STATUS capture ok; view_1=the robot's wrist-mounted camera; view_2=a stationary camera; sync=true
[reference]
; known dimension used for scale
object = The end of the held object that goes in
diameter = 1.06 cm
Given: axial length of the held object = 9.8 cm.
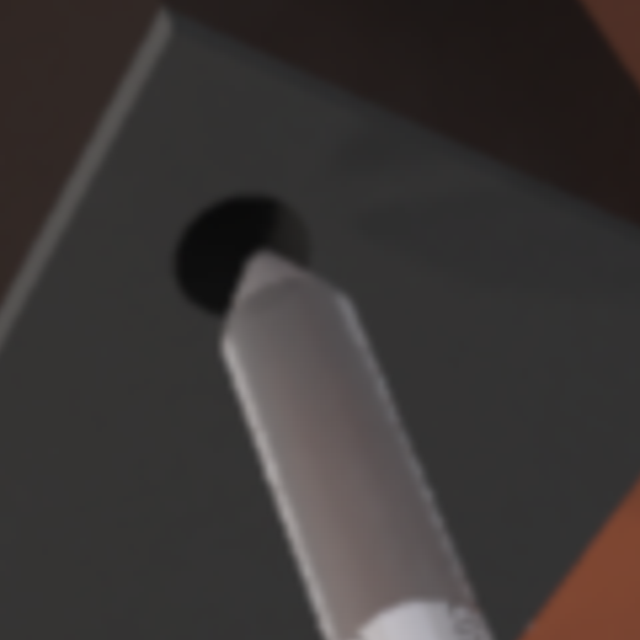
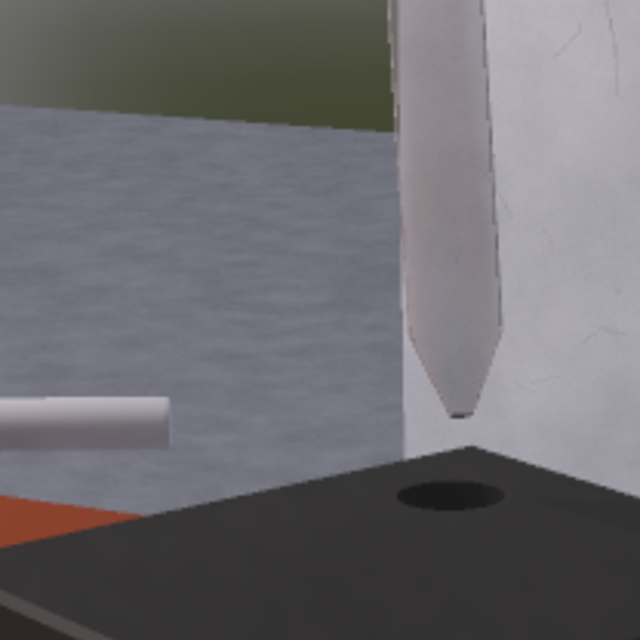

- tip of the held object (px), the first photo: (264, 267)
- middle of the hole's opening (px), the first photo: (242, 257)
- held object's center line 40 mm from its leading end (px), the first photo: (385, 582)
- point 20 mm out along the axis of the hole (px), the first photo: (310, 400)
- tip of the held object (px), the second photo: (460, 415)
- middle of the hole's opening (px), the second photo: (450, 495)
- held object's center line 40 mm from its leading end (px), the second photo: (439, 60)
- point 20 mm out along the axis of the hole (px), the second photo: (448, 320)
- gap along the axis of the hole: 0.0081 m
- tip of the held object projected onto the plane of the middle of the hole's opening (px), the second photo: (461, 485)
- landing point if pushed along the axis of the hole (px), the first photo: (237, 211)
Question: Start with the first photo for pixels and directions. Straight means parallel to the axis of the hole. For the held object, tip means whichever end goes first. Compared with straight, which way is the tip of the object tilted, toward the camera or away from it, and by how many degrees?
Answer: Away from the camera, 2.4°
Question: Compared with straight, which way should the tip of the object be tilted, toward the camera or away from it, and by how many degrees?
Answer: Toward the camera, 2.4°
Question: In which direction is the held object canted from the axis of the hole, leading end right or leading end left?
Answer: right
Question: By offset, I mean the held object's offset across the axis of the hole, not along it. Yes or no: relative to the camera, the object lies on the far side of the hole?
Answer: No
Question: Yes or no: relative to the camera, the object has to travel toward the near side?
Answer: No
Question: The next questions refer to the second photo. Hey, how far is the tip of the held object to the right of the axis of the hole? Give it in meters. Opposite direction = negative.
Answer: 0.0012
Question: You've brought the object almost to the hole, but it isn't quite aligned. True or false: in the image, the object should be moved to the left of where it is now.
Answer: True
